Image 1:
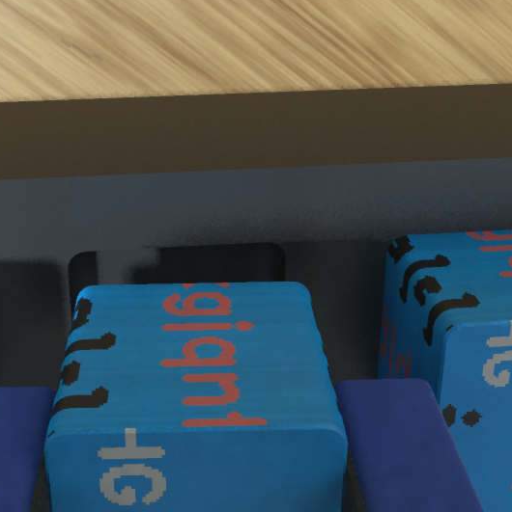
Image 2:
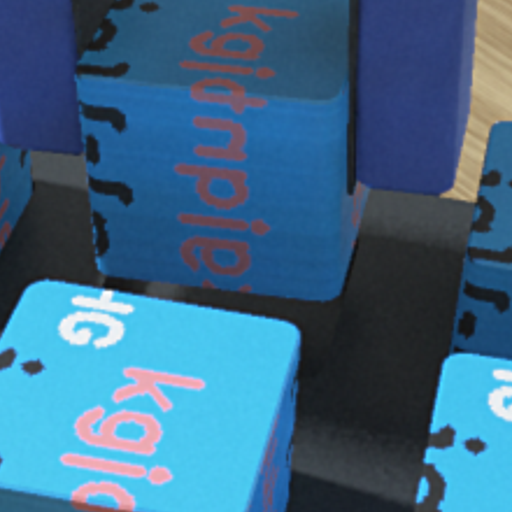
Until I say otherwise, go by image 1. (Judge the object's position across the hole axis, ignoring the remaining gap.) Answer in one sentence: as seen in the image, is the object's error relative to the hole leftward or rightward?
Its error is rightward.

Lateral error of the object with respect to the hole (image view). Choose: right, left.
Right

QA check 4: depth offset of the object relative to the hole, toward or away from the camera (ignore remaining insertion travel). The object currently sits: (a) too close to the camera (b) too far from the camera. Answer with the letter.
a

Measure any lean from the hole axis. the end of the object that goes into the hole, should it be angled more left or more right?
left
